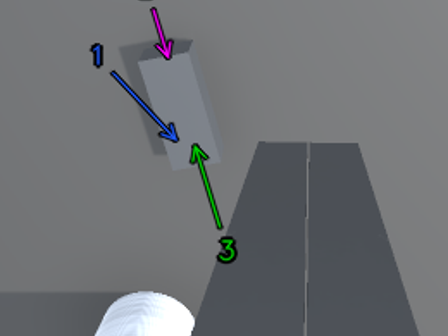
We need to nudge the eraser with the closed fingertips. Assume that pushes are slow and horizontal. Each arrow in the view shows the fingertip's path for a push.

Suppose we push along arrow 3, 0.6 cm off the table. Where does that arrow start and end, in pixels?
From (220, 227) to (195, 146)

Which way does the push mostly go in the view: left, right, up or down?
up

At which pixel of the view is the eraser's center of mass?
(182, 106)

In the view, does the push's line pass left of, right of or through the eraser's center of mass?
Through it

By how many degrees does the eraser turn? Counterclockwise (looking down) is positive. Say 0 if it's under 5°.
0
